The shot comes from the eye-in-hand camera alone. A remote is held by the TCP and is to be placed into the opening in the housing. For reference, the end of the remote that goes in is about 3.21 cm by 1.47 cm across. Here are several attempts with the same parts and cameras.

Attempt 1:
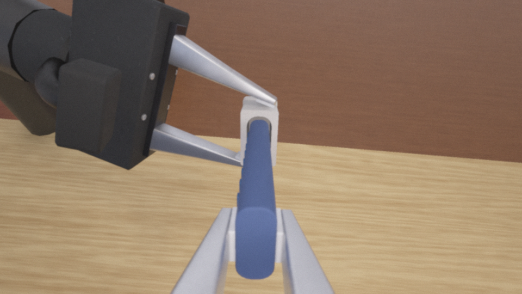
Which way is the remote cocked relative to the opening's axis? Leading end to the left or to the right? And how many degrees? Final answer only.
0 degrees

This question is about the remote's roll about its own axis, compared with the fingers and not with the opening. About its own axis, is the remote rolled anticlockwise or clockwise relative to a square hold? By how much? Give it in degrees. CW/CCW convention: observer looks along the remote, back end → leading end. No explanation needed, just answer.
0 degrees

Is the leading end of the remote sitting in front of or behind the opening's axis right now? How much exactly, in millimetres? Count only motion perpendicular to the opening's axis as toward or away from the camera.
0.0 mm
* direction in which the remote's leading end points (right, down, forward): [0.00, -0.35, 0.94]

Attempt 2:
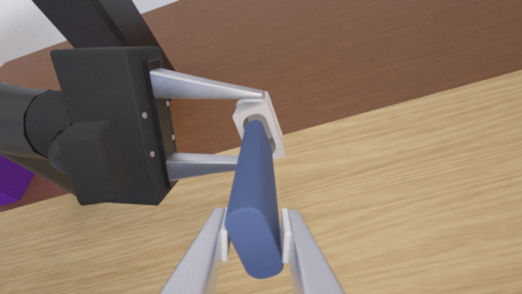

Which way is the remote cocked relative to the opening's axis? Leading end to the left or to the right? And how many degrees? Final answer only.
0 degrees

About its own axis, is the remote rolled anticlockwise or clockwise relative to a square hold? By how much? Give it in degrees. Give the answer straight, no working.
anticlockwise, 21 degrees

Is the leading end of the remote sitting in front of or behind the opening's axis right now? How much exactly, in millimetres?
behind, 2.1 mm
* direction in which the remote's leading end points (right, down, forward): [0.00, -0.35, 0.94]

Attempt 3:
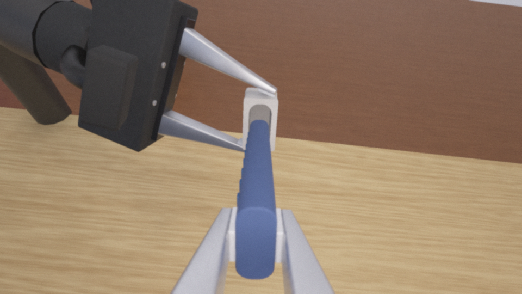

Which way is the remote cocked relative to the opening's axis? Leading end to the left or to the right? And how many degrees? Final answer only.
0 degrees

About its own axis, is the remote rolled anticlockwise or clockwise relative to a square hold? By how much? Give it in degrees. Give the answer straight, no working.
0 degrees

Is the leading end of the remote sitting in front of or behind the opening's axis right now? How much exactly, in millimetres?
behind, 5.1 mm
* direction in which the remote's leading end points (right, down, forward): [0.00, -0.35, 0.94]

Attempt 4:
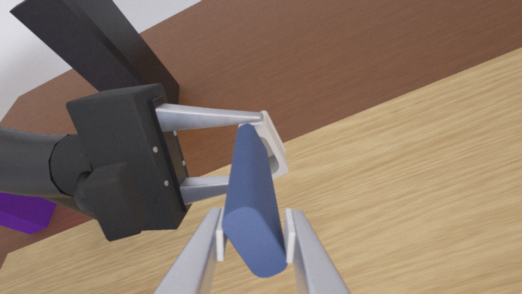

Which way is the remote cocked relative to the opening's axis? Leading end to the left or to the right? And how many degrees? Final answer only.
left, 3 degrees

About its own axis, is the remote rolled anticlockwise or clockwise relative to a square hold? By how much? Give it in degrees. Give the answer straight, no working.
anticlockwise, 29 degrees

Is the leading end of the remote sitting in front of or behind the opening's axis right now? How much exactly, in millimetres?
in front, 15.5 mm
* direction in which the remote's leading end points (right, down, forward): [-0.04, -0.33, 0.94]

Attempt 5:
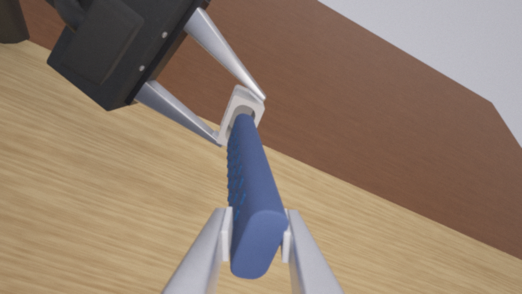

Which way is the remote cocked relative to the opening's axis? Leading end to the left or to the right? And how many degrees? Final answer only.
left, 5 degrees

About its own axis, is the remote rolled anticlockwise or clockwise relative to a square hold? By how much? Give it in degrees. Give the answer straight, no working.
clockwise, 18 degrees

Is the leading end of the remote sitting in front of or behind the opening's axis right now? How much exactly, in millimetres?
in front, 2.2 mm
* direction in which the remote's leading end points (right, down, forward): [-0.13, -0.40, 0.91]

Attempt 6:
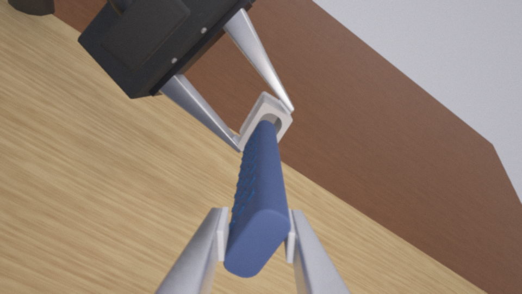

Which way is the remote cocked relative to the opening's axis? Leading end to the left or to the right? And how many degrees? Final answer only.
0 degrees

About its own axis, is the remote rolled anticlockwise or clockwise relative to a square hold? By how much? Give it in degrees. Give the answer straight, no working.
clockwise, 29 degrees

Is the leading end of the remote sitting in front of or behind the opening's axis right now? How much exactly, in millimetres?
in front, 1.1 mm
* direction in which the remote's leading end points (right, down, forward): [0.01, -0.36, 0.93]

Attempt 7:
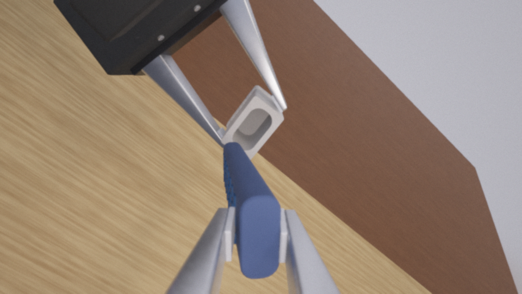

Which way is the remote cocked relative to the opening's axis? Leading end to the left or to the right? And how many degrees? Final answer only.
left, 9 degrees

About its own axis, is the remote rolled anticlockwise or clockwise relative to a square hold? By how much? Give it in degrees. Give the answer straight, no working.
anticlockwise, 1 degree

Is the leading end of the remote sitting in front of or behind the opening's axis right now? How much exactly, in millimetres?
behind, 27.9 mm
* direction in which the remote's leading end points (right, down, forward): [-0.19, -0.18, 0.97]

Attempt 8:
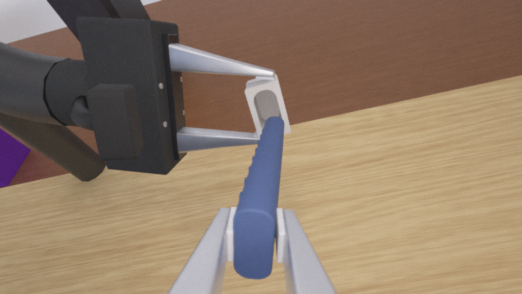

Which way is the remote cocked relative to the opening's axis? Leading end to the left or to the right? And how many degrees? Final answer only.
right, 6 degrees

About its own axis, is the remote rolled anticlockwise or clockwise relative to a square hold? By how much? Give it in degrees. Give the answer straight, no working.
0 degrees

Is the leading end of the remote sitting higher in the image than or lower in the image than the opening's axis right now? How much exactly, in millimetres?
lower, 14.1 mm
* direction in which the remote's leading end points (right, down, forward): [0.11, -0.37, 0.92]
